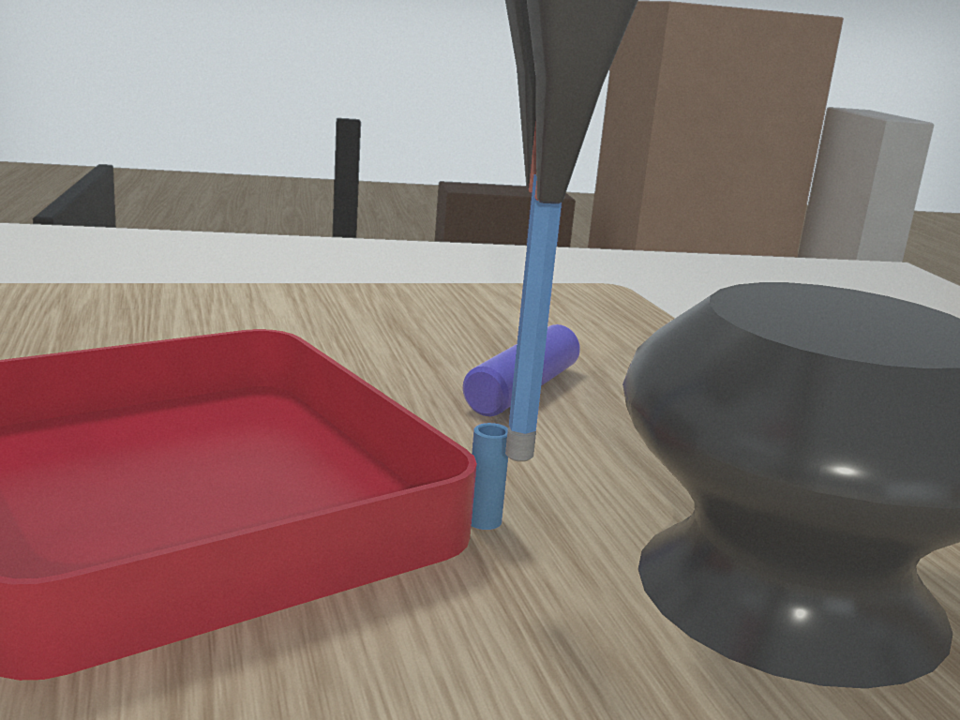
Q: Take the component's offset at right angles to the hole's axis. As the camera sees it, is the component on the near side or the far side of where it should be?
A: the near side
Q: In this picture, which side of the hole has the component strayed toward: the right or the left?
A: It has strayed toward the right.
